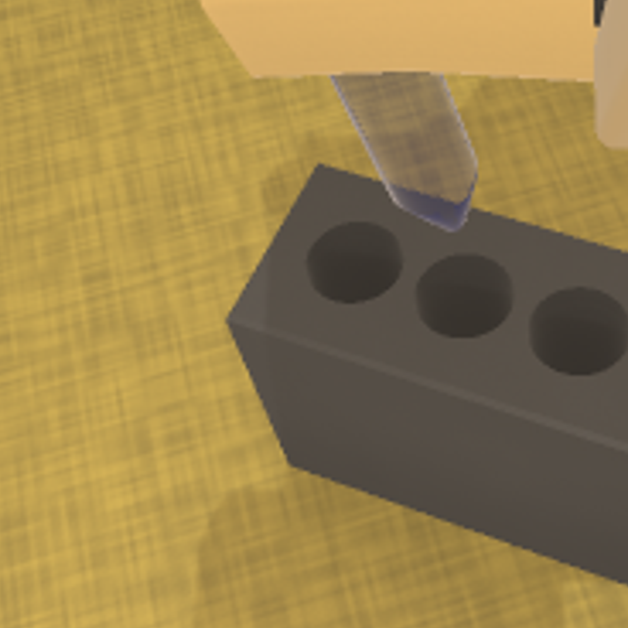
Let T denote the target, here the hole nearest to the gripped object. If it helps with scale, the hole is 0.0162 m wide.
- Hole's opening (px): [464, 295]
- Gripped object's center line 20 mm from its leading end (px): [416, 139]
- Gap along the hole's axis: 20.8 mm
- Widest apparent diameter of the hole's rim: 101 px
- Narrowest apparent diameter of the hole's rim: 84 px
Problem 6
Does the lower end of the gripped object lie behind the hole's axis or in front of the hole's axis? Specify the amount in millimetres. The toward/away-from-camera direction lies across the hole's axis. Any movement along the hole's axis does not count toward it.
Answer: 0.8 mm in front
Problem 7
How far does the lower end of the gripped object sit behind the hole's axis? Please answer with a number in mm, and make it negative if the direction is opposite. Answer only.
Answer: -0.8
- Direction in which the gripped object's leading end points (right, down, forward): [0.23, 0.50, 0.83]
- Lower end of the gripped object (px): [454, 222]
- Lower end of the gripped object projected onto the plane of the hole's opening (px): [464, 299]
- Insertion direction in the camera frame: [0.06, 0.54, 0.84]
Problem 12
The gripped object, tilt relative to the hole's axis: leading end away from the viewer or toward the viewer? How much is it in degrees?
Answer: 1° away
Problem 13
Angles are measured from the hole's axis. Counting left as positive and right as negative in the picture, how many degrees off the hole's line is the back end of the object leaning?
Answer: 10°
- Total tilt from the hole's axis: 10°
